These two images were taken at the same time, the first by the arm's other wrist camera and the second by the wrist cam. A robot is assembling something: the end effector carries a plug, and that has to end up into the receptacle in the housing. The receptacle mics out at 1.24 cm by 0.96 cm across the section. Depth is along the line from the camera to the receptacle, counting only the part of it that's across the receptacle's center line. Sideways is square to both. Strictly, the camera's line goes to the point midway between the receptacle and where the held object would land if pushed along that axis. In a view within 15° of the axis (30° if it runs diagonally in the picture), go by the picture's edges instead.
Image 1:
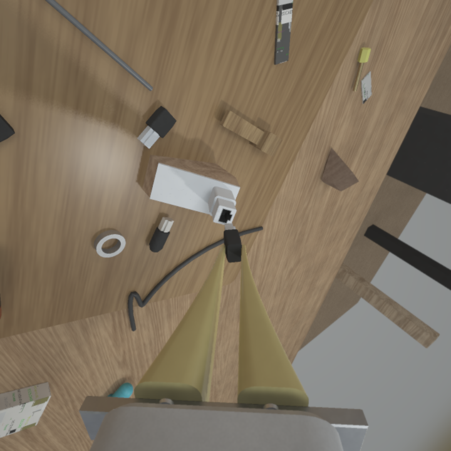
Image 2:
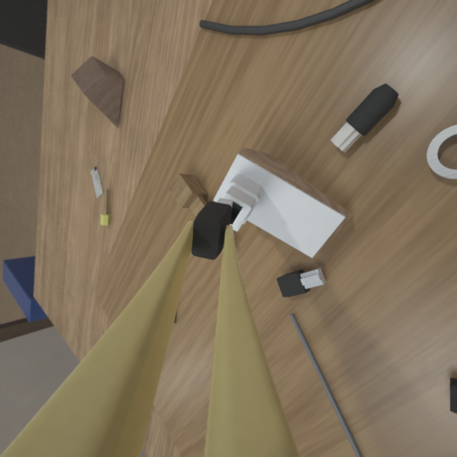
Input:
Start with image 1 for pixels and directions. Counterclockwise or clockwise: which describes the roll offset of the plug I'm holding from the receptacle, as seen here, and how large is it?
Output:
Counterclockwise, 21°.
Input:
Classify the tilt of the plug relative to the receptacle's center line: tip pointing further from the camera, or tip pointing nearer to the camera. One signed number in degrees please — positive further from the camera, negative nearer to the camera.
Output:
0
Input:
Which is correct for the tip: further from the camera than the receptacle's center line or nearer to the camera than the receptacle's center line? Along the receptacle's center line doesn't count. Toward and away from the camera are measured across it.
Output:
further
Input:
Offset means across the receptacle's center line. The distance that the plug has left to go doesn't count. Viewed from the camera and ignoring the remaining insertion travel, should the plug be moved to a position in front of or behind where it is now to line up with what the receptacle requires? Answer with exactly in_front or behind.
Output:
in_front
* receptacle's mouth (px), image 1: (224, 216)
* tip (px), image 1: (228, 229)
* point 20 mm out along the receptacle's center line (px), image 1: (227, 227)
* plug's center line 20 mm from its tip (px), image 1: (231, 242)
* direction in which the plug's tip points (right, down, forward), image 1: [-0.12, -0.49, 0.86]
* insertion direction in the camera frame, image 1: [-0.12, -0.49, 0.86]
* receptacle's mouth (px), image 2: (231, 212)
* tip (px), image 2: (225, 209)
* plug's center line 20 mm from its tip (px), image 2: (215, 225)
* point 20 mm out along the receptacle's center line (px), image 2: (223, 226)
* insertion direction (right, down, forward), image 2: [0.21, -0.39, 0.90]
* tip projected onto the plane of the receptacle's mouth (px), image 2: (230, 202)
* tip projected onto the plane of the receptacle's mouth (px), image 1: (226, 222)
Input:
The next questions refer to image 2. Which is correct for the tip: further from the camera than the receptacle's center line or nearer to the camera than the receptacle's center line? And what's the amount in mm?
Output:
nearer, 5 mm
